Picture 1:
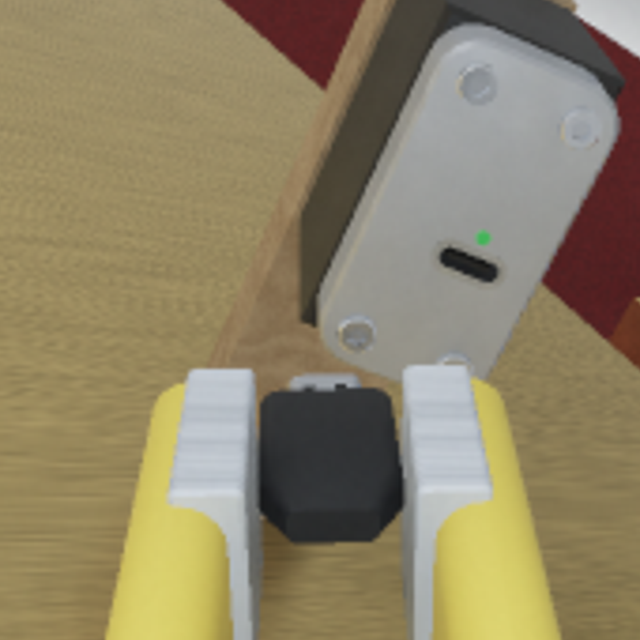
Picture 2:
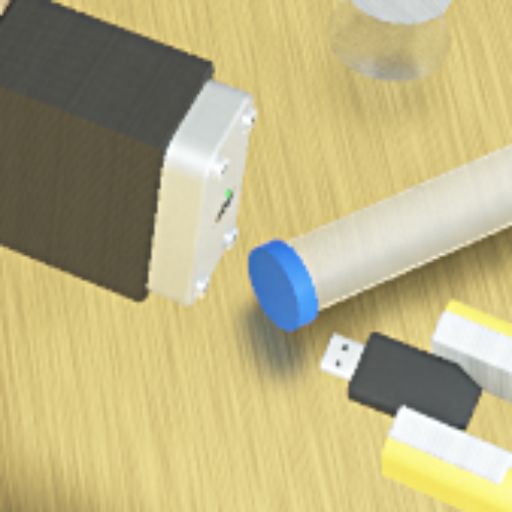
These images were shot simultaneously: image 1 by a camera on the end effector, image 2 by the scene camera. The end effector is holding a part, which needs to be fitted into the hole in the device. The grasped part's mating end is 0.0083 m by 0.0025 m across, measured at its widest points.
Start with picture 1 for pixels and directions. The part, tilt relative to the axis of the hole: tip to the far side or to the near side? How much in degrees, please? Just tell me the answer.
far side, 1°
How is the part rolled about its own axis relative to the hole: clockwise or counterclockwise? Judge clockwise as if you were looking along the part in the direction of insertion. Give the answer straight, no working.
counterclockwise
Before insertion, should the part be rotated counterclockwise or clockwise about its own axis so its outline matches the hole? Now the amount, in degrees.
clockwise, 24°
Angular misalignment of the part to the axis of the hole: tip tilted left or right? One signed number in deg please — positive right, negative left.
-1
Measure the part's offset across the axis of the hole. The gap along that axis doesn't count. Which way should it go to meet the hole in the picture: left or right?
Right
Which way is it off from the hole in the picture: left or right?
Left
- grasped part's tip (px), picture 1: (324, 383)
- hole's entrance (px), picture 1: (468, 264)
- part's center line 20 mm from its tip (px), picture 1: (329, 469)
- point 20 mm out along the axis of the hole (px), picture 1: (486, 327)
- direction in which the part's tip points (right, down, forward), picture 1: [-0.04, -0.46, 0.89]
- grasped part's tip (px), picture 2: (326, 351)
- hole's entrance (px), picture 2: (224, 206)
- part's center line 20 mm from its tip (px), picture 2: (420, 388)
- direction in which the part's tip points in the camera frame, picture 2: [-0.86, -0.33, 0.39]
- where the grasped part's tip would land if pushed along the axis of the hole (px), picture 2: (186, 294)
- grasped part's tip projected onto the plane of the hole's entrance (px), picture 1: (320, 279)
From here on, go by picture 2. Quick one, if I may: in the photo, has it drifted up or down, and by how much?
Down, 19.8 mm
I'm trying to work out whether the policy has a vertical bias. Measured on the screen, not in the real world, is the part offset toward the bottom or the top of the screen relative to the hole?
Bottom
